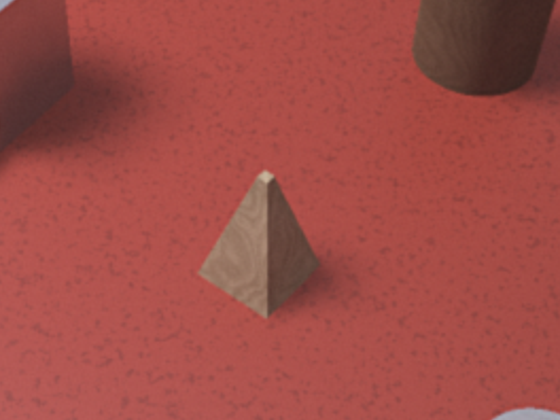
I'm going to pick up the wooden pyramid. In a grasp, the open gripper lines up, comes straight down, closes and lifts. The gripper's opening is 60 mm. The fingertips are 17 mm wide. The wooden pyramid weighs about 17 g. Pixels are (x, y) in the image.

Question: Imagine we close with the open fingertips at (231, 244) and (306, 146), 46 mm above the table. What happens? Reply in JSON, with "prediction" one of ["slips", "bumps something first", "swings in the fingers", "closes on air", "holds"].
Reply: {"prediction": "holds"}
